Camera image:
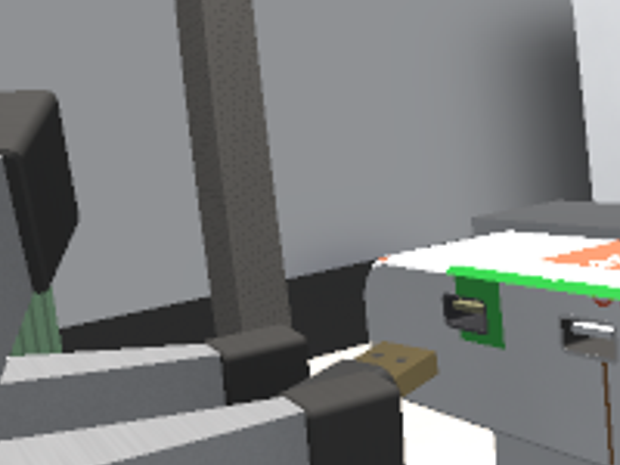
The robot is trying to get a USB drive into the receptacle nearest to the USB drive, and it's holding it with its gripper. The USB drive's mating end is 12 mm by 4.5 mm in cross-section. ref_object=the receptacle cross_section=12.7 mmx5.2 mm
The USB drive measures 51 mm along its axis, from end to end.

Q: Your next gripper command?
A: Tilt the USB drive's rear end 12.2° toward the top of the picture and 16.2° away from the viewer, pivoting on its tip. Twist it 6.4° anticlockwise, as seen from its rear end. Shift the USB drive 5.1 mm toward the top of the picture and 1.6 mm away from the viewer. Then slide it straight in.
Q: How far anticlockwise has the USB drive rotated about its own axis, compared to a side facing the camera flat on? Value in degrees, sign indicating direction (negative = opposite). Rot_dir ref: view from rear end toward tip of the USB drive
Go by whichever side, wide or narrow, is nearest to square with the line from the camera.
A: -33.4
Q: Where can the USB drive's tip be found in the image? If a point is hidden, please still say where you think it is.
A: (410, 357)
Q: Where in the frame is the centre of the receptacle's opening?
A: (464, 313)
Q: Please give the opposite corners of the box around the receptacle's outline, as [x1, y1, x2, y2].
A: [444, 296, 486, 331]
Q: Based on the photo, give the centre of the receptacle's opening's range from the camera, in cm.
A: 20.1 cm
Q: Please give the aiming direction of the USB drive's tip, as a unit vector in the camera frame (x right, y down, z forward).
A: [0.60, -0.27, 0.75]
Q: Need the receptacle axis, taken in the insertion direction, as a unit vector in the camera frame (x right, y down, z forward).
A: [0.84, -0.14, 0.52]
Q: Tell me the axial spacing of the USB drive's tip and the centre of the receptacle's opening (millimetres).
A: 14.2
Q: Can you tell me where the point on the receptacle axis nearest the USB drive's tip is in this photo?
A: (399, 330)
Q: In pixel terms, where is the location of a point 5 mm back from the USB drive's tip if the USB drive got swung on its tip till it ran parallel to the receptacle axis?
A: (386, 363)
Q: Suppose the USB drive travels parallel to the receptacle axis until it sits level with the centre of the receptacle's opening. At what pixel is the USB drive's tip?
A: (476, 339)
